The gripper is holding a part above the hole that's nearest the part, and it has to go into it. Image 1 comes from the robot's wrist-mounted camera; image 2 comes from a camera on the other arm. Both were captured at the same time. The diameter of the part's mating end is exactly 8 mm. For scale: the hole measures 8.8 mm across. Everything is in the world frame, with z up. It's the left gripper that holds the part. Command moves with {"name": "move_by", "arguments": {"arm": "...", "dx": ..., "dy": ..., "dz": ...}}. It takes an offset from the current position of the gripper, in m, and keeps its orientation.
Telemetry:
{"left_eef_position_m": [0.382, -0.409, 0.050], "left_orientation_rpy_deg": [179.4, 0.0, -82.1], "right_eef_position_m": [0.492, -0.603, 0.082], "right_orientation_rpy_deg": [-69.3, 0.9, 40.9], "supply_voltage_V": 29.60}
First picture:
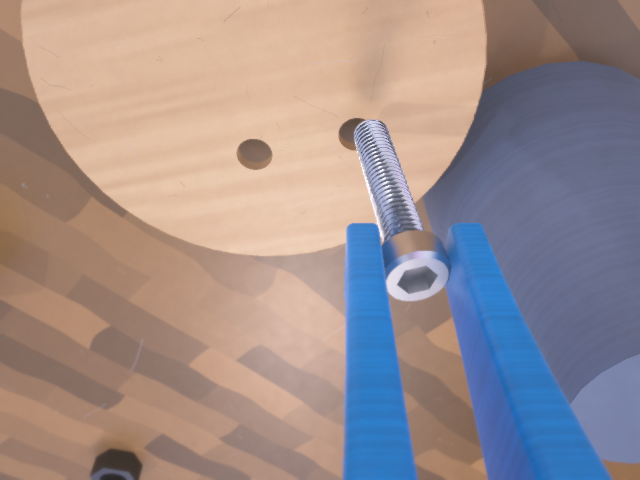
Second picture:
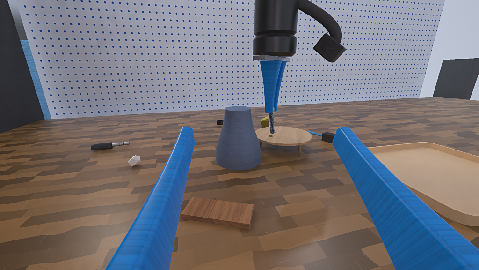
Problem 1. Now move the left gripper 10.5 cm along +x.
{"name": "move_by", "arguments": {"arm": "left", "dx": 0.105, "dy": 0.000, "dz": 0.000}}
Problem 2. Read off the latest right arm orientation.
[-69.3, 0.9, 40.9]
